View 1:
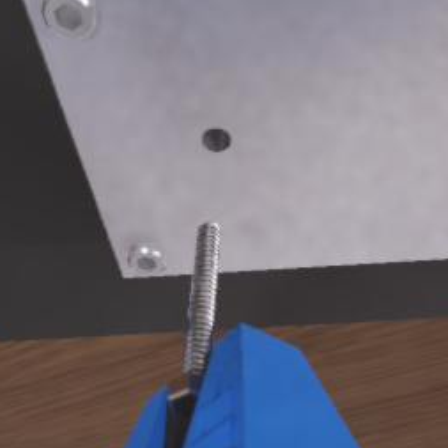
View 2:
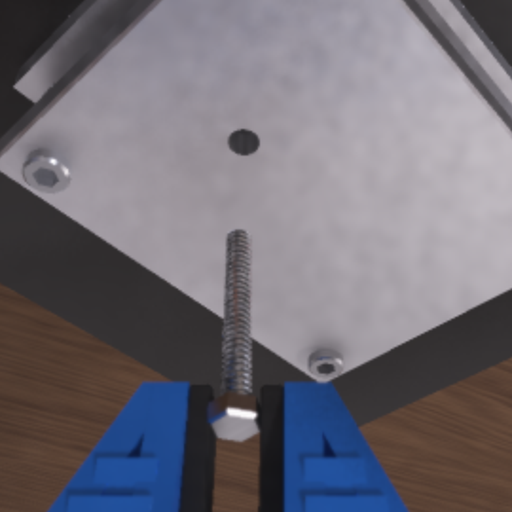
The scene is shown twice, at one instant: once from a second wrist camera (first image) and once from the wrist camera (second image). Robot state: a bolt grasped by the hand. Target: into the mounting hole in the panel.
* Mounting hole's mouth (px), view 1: (216, 140)
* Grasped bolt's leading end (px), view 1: (209, 229)
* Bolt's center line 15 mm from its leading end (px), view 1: (200, 321)
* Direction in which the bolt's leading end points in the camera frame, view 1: [0.02, -0.78, 0.62]
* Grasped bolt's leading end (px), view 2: (238, 237)
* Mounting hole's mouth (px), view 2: (243, 142)
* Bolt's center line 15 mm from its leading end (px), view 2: (237, 336)
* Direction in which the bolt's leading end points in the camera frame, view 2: [-0.03, -0.78, 0.62]
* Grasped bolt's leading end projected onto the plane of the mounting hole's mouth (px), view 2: (243, 141)
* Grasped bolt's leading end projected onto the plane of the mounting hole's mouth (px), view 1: (215, 139)
